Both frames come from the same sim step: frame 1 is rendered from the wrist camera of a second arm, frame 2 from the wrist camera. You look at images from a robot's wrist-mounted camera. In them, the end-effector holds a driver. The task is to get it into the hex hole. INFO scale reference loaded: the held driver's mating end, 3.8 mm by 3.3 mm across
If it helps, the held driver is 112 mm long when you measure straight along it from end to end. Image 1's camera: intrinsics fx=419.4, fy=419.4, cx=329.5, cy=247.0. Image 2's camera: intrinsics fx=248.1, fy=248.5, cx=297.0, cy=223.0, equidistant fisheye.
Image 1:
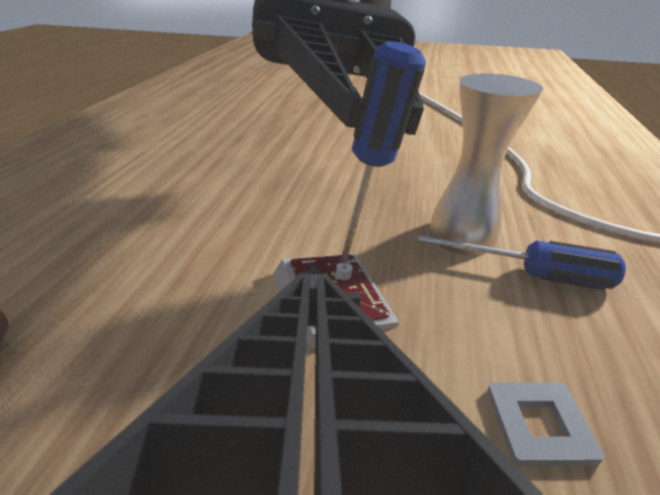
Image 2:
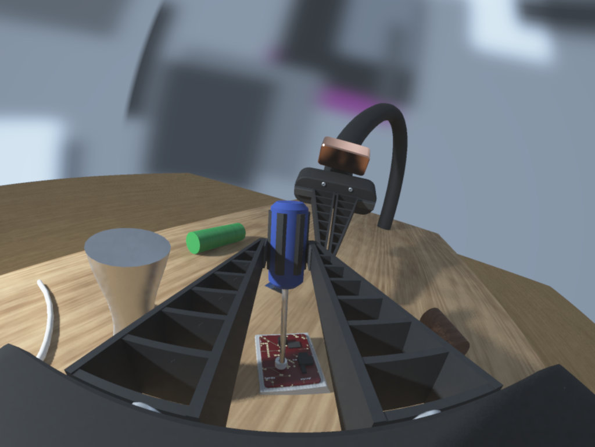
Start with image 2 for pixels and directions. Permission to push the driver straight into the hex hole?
No. Tilt the driver's tail end 5° toward the viewer, pivoting on its leading end. Twist it 9° anticlockwise, as seen from its tail end. Shift the driver 1 mm to the left and 3 mm away from the viewer. Then guide it straight in.
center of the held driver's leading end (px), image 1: [343, 261]
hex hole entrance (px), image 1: [344, 267]
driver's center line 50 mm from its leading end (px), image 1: [365, 183]
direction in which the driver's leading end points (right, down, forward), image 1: [-0.19, 0.77, 0.61]
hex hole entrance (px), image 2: [281, 360]
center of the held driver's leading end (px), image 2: [282, 362]
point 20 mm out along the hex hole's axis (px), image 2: [282, 341]
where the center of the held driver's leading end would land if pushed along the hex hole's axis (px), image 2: [281, 363]
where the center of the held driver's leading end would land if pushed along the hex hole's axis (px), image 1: [342, 263]
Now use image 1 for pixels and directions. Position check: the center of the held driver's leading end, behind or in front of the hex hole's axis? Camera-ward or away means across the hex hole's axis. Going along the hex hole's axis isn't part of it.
behind
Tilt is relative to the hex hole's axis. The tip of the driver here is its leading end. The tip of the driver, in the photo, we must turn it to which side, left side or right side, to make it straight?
right
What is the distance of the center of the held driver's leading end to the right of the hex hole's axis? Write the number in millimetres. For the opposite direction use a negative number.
-2
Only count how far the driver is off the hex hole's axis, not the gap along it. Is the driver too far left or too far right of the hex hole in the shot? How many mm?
Left, 2 mm
